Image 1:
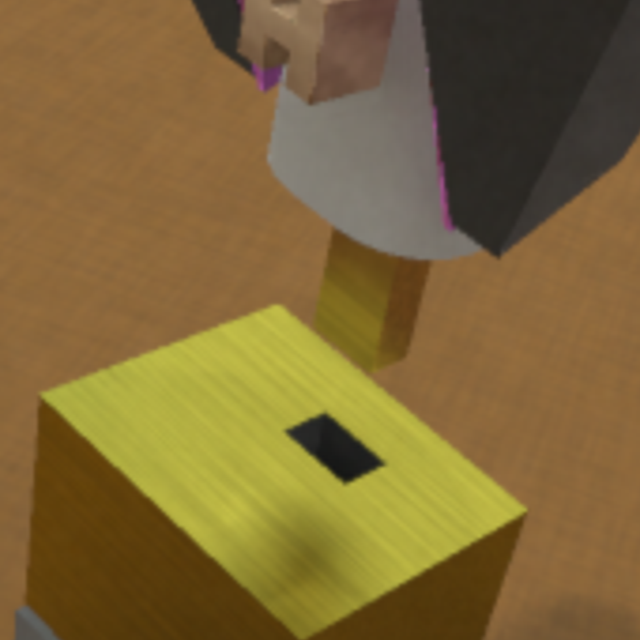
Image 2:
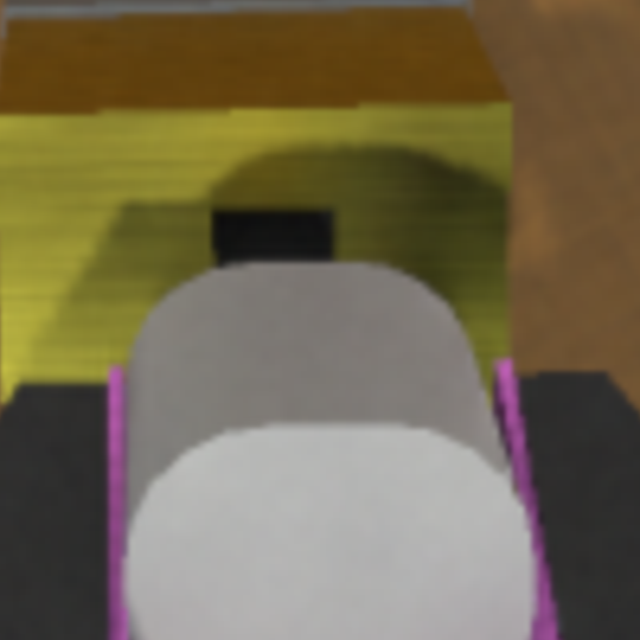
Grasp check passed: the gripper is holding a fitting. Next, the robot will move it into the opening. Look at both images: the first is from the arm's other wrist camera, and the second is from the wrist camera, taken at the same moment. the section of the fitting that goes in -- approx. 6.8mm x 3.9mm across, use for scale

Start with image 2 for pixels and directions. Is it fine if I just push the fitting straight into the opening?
Yes. It's lined up and straight, so guide it straight in.
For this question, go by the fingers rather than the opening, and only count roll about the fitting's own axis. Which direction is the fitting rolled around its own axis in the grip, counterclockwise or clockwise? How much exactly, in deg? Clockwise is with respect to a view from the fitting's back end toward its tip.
0°
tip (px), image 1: [359, 344]
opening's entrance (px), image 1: [335, 447]
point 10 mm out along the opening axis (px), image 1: [356, 354]
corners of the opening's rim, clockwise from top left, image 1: [282, 431], [325, 411], [387, 464], [344, 485]
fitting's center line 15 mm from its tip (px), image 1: [396, 184]
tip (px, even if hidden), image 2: [284, 306]
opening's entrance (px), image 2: [274, 244]
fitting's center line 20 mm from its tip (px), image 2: [305, 442]
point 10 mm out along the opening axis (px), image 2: [283, 300]
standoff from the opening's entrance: 1.11 cm
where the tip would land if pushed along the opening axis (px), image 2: [274, 244]
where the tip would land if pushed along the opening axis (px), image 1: [335, 447]
